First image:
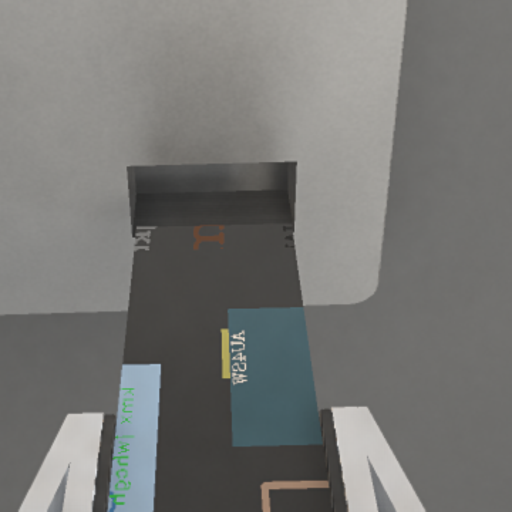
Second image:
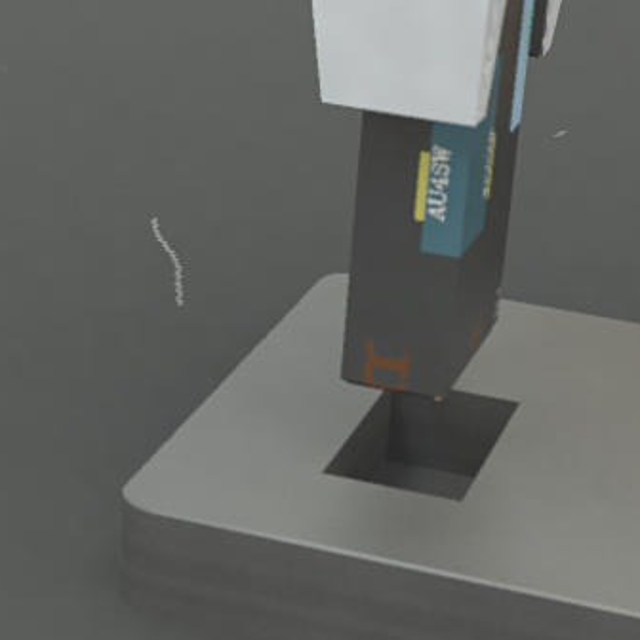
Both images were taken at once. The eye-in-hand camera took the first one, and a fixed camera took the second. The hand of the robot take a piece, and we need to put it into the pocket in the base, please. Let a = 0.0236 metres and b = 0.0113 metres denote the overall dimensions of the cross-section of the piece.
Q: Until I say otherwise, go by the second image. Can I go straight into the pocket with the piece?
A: Yes. It's lined up and straight, so guide it straight in.

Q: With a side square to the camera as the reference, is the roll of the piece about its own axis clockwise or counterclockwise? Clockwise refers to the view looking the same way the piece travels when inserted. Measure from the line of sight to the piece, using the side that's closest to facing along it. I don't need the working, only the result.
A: clockwise
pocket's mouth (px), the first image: (212, 200)
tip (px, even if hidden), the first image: (214, 249)
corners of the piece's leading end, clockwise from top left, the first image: (142, 227), (286, 224), (284, 270), (145, 273)
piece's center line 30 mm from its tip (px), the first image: (218, 435)
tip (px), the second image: (421, 355)
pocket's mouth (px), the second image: (425, 436)
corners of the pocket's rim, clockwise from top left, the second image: (393, 377), (520, 402), (461, 501), (321, 473)
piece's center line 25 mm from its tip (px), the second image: (443, 135)
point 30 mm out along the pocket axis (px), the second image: (450, 178)
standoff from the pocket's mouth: 9.5 mm
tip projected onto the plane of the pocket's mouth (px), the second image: (413, 434)
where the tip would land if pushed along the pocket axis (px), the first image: (213, 206)
